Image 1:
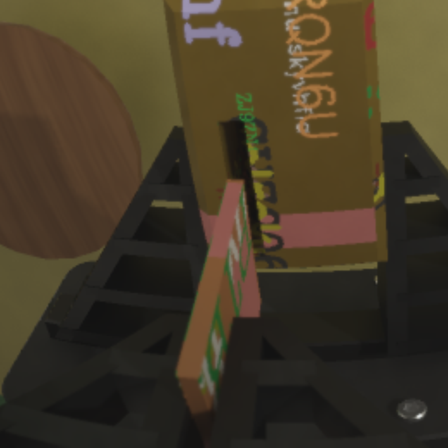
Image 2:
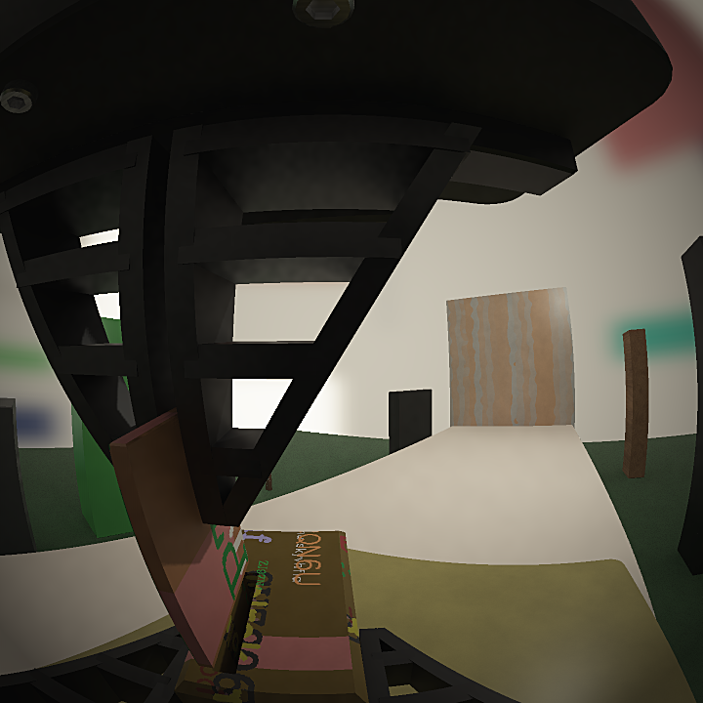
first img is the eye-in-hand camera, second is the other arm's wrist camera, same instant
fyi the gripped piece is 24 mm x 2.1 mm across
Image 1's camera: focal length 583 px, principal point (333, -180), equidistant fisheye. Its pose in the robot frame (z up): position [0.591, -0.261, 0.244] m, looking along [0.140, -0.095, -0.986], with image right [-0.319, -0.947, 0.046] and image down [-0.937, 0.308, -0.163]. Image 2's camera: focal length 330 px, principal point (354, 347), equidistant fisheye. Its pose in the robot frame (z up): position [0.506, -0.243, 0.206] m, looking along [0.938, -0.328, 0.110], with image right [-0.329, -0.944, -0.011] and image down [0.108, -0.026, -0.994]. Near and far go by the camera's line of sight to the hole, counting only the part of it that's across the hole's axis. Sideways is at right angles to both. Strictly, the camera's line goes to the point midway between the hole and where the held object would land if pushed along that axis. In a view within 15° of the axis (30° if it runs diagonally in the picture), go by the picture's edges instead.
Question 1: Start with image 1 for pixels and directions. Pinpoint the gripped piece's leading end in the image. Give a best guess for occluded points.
(245, 244)
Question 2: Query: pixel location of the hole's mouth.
(242, 194)
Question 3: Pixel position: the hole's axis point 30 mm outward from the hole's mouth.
(217, 350)
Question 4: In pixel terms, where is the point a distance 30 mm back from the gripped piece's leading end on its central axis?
(212, 422)
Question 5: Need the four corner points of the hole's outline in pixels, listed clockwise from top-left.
(217, 121), (244, 120), (266, 256), (242, 256)
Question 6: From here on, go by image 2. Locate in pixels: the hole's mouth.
(238, 616)
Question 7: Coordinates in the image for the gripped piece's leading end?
(227, 607)
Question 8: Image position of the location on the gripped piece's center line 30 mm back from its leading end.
(178, 426)
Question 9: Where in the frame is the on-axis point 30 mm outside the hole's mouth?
(203, 465)
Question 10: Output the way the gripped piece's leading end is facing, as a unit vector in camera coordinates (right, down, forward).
[0.04, 1.00, 0.07]
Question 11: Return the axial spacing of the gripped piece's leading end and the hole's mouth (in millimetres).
6.9 mm
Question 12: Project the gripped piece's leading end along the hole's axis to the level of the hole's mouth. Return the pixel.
(235, 633)
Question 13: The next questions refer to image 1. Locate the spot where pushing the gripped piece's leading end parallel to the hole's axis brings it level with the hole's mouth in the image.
(249, 215)
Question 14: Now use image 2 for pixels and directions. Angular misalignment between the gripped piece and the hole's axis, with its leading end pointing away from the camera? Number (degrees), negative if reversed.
0
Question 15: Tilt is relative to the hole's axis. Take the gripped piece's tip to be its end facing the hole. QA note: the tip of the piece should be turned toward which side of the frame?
Left
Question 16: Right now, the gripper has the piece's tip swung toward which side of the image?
Right
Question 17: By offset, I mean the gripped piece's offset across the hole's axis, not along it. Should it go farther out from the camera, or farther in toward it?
Farther out from the camera, 4.0 mm.
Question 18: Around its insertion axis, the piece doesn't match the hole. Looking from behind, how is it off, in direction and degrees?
Clockwise by 2°
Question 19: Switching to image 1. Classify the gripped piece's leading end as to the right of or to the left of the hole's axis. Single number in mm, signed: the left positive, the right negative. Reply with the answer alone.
-1.4
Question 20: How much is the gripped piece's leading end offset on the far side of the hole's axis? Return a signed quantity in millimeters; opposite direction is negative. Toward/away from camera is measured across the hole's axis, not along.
4.0
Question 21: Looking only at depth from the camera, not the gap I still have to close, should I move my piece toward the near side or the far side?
Toward the near side.
